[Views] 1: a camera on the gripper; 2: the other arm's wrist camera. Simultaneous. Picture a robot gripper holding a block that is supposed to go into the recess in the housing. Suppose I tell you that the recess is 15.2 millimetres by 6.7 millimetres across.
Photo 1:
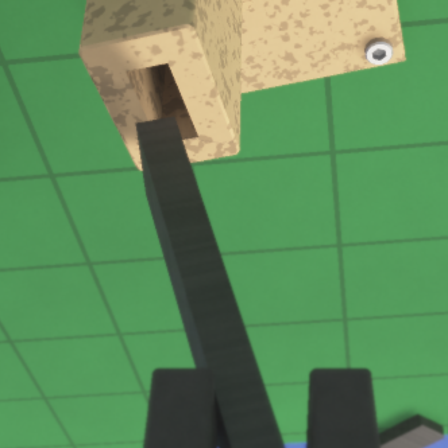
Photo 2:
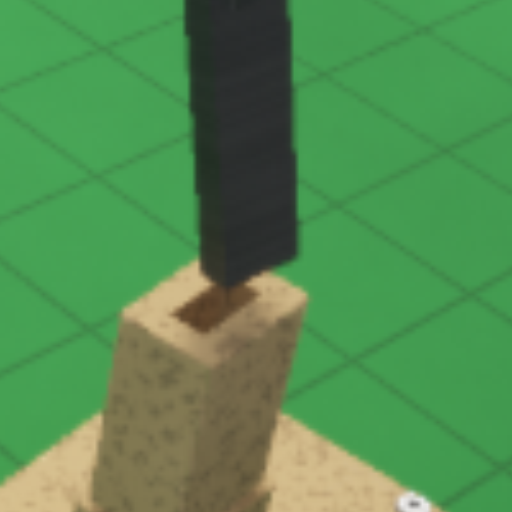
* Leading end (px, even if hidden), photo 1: (158, 153)
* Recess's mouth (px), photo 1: (163, 105)
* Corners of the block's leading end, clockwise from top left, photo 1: (140, 123), (168, 118), (175, 181), (149, 186)
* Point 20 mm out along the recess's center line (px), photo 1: (155, 201)
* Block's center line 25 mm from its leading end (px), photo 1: (193, 267)
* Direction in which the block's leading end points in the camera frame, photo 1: [-0.26, -0.79, 0.56]
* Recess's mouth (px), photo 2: (216, 303)
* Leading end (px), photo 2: (250, 271)
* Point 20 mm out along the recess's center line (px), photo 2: (238, 199)
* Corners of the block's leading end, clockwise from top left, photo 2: (209, 280), (273, 252), (291, 261), (227, 290)
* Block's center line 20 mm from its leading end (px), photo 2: (244, 152)
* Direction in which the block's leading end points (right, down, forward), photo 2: [0.11, 0.87, 0.47]
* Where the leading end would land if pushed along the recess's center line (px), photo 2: (244, 297)
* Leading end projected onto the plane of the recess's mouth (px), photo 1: (160, 129)
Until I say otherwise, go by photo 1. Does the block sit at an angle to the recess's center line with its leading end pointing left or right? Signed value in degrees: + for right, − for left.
-15
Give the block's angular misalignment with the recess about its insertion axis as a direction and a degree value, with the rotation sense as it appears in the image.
clockwise 14 deg
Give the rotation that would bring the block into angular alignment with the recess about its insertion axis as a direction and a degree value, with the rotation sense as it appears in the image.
anticlockwise 14 deg
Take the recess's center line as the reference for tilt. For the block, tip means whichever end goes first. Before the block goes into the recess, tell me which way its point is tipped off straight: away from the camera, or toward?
Away
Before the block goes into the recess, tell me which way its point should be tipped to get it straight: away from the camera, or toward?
Toward
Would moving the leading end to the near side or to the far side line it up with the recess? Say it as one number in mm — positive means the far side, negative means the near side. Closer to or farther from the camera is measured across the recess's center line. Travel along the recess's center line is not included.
-5.1
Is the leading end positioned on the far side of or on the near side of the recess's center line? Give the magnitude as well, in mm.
5.1 mm to the far side
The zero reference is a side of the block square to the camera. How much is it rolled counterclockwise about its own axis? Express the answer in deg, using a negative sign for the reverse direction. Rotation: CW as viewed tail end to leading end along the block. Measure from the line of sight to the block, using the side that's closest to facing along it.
-8
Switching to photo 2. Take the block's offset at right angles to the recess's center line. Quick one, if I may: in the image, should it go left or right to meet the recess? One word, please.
left
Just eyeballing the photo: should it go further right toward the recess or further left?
It should go further left.
